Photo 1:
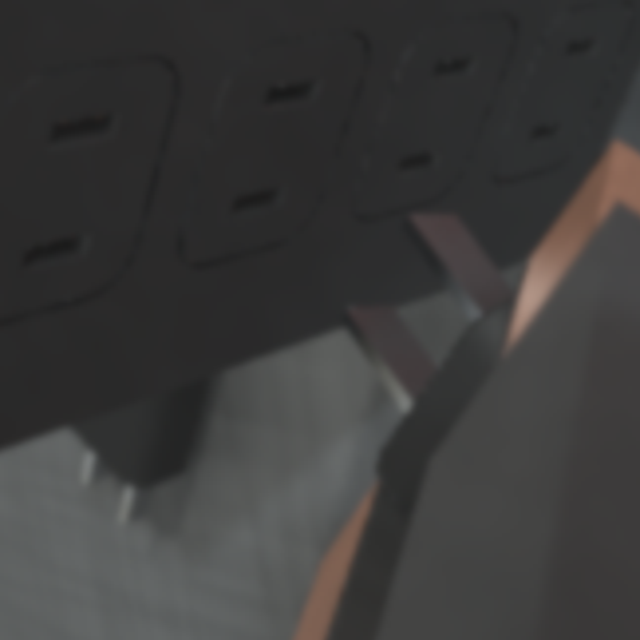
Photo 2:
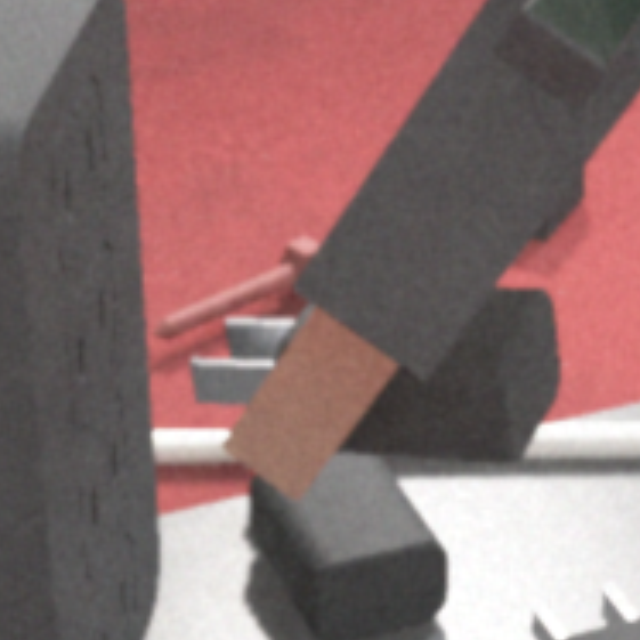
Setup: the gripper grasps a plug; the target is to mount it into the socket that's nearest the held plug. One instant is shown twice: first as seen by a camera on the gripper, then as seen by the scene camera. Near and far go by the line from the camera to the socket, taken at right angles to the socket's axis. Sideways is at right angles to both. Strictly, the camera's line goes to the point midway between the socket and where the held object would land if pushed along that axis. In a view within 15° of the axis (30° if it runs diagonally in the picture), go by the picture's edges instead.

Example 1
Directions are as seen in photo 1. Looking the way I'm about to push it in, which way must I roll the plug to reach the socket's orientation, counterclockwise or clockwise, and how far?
Counterclockwise, 5°.

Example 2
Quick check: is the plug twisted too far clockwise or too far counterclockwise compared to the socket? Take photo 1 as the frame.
clockwise

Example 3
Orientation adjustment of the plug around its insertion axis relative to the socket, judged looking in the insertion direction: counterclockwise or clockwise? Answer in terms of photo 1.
counterclockwise

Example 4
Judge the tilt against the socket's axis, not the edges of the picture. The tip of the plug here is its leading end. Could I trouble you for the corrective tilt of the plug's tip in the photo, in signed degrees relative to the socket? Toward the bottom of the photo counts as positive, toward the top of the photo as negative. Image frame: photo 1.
+14°

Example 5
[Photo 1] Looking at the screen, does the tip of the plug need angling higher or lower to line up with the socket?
Lower

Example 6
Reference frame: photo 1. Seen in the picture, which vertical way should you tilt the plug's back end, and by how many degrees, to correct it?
Up, 14°

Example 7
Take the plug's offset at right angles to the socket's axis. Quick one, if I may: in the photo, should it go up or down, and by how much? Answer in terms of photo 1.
Up, 1 mm

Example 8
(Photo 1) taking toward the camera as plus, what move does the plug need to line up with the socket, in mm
+2 mm

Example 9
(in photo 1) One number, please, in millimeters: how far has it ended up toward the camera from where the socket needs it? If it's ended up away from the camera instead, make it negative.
-2 mm
